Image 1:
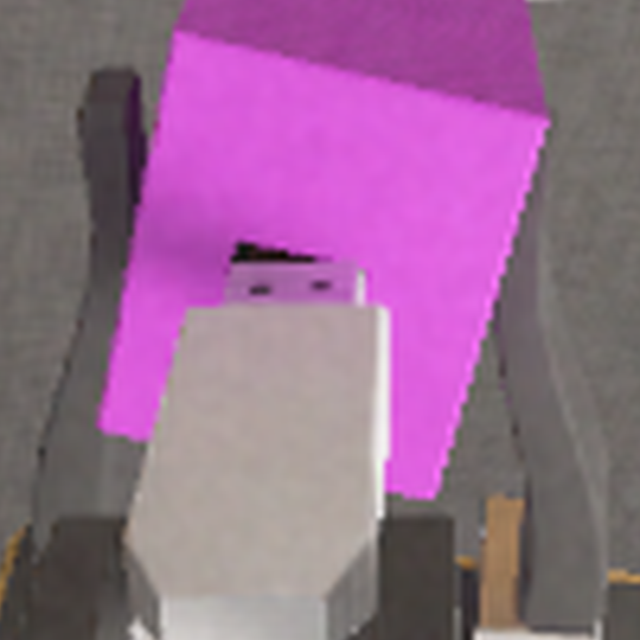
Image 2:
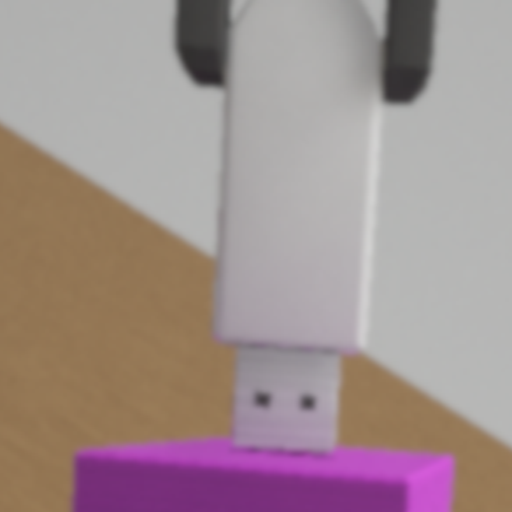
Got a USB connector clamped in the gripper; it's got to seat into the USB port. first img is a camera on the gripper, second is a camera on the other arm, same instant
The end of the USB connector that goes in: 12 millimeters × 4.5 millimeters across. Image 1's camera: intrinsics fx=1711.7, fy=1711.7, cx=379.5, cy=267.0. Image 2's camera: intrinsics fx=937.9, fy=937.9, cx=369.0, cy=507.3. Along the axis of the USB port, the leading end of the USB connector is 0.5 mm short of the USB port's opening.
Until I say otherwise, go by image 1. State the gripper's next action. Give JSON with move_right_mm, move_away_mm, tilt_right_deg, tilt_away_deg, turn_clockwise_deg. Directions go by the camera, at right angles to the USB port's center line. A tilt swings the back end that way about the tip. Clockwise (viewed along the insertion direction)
{"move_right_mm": 0.0, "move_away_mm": -0.1, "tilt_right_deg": 0, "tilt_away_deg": 0, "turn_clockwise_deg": 15}
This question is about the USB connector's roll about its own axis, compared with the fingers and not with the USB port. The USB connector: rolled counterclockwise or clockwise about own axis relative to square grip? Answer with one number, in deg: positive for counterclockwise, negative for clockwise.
1
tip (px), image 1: x=296, y=282
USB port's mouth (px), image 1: x=296, y=278
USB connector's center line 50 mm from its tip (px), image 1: x=246, y=611
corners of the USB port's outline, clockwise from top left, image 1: x=235, y=239, x=369, y=269, x=356, y=317, x=225, y=288
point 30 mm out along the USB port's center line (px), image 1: x=271, y=448
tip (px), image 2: x=282, y=448
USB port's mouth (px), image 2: x=282, y=452
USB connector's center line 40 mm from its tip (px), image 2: x=303, y=101
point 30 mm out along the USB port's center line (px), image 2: x=297, y=195
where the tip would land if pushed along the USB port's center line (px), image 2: x=282, y=452
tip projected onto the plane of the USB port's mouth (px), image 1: x=296, y=279
